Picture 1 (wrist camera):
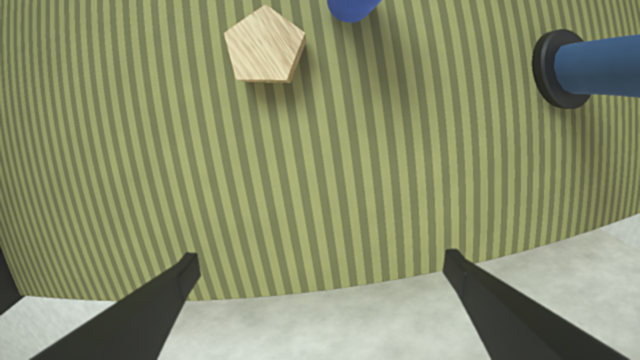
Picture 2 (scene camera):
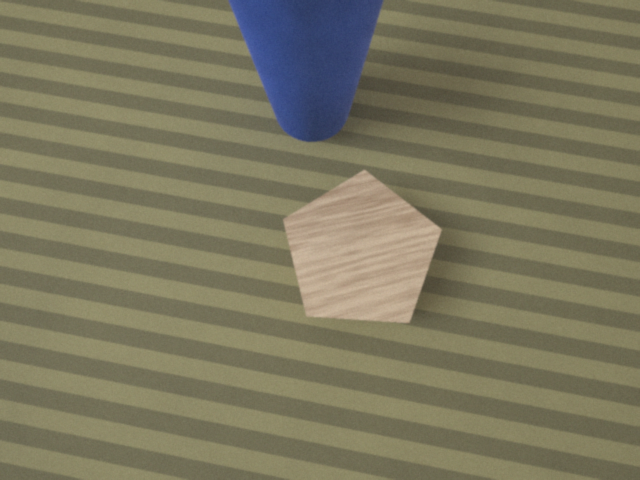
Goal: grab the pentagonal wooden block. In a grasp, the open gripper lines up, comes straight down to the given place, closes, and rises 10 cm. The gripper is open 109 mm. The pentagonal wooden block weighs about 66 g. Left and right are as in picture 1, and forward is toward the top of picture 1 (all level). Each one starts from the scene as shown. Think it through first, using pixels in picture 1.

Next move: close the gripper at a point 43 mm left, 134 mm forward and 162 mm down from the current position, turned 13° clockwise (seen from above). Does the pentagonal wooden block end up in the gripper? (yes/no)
Open fingertips: (213, 22) and (332, 42)
Their height above the table: 20 mm
Way in: clear.
The fingers overlap it by 15 mm from their tips.
Width at the pads: 53 mm
Once gripped, the pads press on it about 20° from head-on.
Weight: about 66 g
Center of mass: (266, 48), 17 mm horizontally from the middle of where it's gripped
The pads can hold that.
Answer: yes

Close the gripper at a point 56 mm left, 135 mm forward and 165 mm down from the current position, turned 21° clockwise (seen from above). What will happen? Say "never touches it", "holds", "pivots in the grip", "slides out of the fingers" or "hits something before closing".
Open fingertips: (203, 16) and (314, 49)
Their height above the table: 18 mm
Way in: clear.
The fingers overlap it by 18 mm from their tips.
Width at the pads: 57 mm
Once gripped, the pads press on it about 20° from head-on.
Weight: about 66 g
Center of mass: (266, 48), 13 mm horizontally from the middle of where it's gripped
The pads can hold that.
Answer: holds

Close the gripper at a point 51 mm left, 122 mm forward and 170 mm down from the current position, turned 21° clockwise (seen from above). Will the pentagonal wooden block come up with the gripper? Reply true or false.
Open fingertips: (210, 30) and (320, 64)
Their height above the table: 12 mm
Way in: clear.
The fingers overlap it by 24 mm from their tips.
Width at the pads: 65 mm
Once gripped, the pads press on it head-on.
Weight: about 66 g
Center of mass: (266, 48), 5 mm horizontally from the middle of where it's gripped
The pads can hold that.
Answer: true
